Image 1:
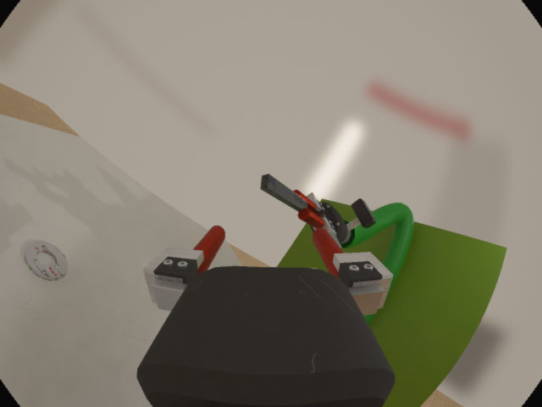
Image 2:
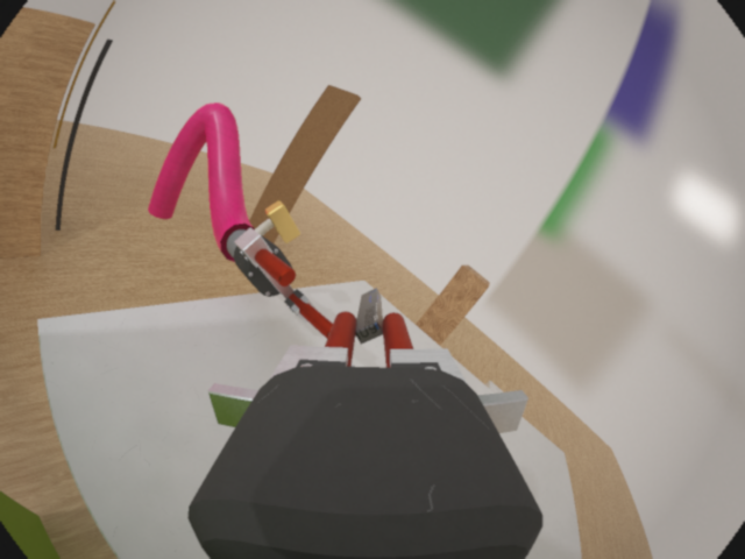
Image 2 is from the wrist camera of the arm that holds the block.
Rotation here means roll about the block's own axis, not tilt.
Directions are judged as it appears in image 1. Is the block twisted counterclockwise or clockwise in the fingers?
clockwise

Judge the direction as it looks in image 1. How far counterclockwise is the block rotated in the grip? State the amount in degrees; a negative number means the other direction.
-28

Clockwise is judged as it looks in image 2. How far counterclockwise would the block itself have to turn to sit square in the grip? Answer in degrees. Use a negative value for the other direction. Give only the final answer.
-28

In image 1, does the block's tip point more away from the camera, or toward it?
toward
